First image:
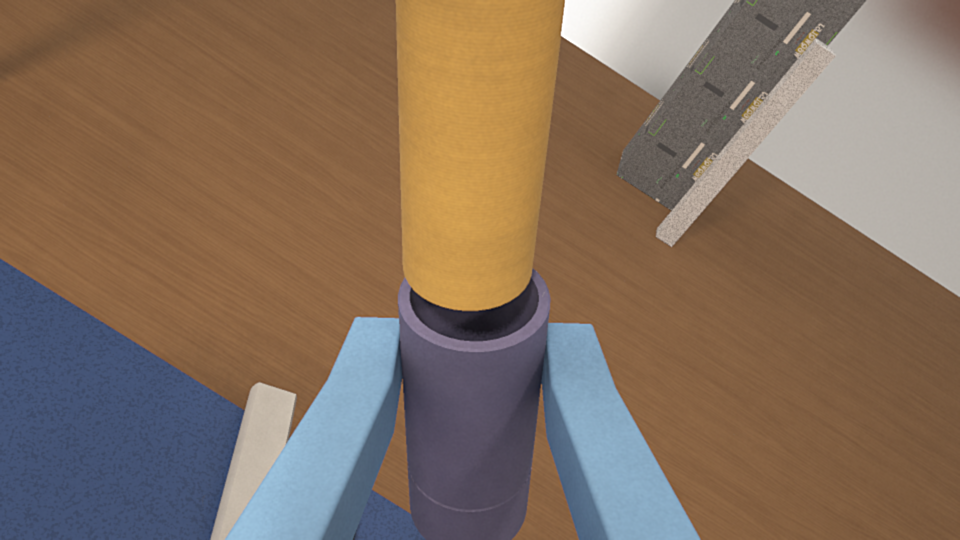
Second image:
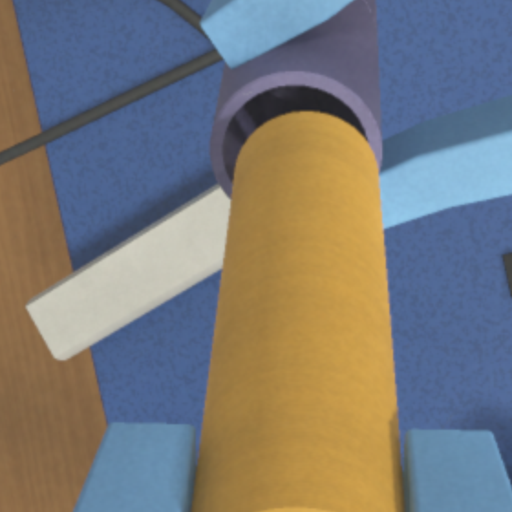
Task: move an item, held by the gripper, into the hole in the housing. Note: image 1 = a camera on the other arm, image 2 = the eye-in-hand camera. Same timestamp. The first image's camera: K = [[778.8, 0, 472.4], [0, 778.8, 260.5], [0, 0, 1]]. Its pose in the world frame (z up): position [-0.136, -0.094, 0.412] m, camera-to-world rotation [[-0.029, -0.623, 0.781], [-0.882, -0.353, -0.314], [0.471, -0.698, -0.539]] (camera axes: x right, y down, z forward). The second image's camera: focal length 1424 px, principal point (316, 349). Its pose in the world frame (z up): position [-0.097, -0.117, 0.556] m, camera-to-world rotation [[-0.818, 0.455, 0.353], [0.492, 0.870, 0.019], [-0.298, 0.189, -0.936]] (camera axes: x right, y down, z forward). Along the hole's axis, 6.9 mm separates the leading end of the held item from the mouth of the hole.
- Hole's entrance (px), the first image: (474, 294)
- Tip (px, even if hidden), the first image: (467, 272)
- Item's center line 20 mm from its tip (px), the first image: (471, 183)
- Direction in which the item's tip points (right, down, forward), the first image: [-0.04, 0.74, 0.67]
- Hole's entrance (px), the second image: (295, 153)
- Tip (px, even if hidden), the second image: (306, 174)
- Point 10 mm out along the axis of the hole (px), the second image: (293, 180)
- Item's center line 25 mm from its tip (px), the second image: (305, 244)
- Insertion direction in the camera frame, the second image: [0.02, -0.55, 0.83]
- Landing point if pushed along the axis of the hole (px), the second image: (307, 155)
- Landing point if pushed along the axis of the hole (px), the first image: (466, 299)
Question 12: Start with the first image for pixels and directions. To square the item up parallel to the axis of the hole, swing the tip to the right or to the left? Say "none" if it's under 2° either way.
none
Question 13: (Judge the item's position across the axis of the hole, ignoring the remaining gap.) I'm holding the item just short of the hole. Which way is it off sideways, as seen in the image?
Left.
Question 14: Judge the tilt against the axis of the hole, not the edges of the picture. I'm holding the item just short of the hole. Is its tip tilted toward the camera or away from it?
Away from the camera.
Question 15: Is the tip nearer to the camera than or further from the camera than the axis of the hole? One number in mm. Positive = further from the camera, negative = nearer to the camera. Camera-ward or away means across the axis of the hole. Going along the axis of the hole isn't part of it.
-1.5
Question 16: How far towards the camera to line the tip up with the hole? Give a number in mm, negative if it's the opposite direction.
-1.5
